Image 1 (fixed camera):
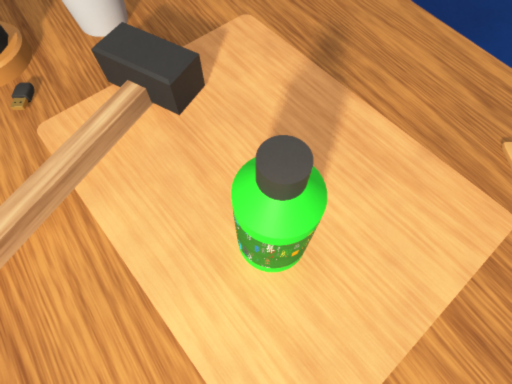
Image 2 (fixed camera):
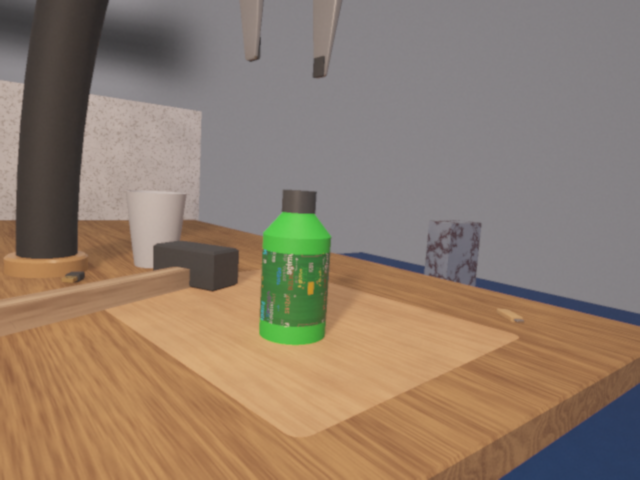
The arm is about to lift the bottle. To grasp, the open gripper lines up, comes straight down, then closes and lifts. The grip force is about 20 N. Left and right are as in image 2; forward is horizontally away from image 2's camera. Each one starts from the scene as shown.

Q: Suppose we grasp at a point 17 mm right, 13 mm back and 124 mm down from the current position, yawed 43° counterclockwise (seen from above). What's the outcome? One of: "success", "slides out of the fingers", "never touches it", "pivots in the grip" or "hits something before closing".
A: success

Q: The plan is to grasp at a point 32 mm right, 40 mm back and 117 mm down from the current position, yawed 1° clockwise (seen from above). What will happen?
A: The fingers miss it, and close on air.

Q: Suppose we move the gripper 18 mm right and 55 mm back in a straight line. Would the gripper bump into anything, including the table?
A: No.

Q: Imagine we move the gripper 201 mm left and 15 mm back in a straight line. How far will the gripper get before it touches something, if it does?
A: All the way

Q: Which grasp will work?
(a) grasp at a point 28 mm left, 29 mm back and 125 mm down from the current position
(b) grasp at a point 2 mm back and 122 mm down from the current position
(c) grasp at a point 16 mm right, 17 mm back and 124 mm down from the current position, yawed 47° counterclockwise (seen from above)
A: (c)

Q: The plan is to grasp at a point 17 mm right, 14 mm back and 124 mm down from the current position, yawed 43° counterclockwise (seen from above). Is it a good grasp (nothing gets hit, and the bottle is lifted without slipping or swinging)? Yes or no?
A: Yes

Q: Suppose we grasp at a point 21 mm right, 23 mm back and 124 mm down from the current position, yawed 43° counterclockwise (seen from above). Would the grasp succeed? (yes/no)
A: yes
